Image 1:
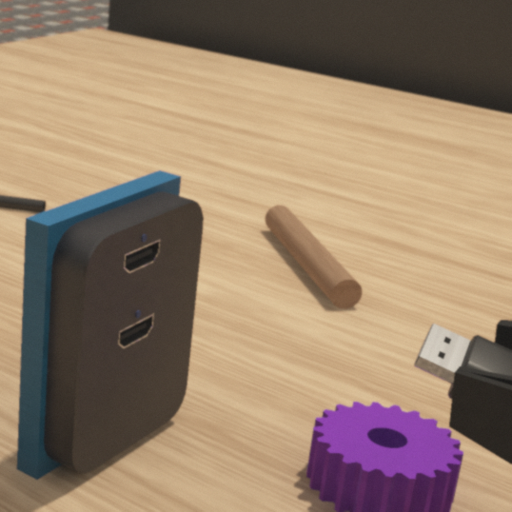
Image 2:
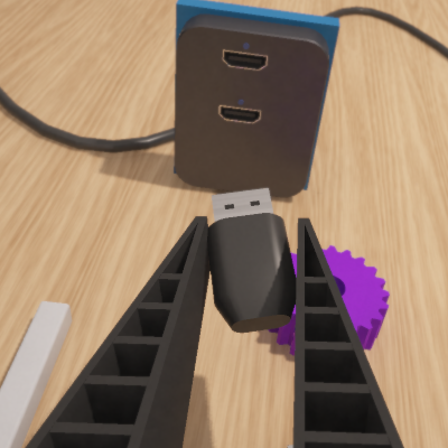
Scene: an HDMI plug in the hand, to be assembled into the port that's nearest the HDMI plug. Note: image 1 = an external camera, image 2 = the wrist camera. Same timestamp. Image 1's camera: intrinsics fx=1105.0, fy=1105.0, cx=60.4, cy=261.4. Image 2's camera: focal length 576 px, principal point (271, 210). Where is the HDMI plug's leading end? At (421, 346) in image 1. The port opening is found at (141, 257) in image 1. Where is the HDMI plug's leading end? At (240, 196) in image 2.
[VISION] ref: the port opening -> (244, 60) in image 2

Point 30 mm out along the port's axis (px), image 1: (243, 291)
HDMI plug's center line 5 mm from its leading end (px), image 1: (443, 356)
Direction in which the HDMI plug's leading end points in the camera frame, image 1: [-0.86, -0.42, 0.28]
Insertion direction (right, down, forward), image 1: [-0.77, -0.28, 0.58]
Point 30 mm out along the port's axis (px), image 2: (235, 103)
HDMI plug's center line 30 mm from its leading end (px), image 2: (258, 306)
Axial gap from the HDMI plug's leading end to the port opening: 72.6 mm
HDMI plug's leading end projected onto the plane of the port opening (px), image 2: (260, 66)
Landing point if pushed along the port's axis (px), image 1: (154, 256)
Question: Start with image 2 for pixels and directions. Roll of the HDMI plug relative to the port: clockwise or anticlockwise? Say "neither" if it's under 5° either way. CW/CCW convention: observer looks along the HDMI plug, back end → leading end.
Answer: Anticlockwise
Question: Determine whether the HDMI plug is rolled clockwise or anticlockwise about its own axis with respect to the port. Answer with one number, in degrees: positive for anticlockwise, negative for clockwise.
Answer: 8
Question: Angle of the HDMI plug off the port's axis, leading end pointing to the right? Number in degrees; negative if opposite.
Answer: -15
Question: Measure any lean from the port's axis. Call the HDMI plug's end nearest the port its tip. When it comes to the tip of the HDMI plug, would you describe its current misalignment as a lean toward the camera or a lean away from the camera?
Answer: Toward
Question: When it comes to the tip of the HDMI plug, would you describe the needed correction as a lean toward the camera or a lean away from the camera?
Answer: Away
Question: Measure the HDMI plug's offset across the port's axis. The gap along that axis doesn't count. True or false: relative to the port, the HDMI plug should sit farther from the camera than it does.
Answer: False
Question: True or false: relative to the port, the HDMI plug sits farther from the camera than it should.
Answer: True
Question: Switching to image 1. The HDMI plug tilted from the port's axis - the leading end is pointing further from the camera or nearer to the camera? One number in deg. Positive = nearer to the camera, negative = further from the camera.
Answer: 19
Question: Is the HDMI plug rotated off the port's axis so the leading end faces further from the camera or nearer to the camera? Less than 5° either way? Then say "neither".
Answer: Nearer
